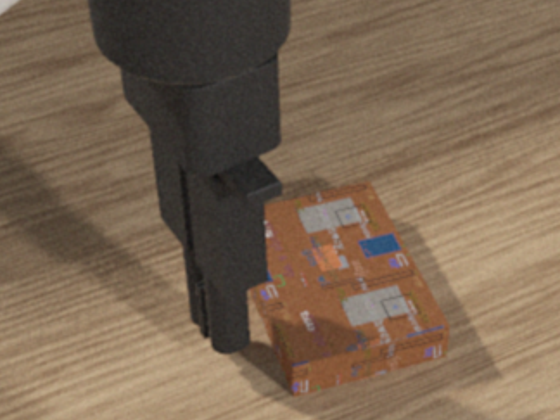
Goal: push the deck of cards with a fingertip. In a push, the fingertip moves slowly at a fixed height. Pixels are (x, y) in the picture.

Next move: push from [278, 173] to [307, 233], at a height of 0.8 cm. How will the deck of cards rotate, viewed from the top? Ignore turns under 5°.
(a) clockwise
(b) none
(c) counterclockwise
b
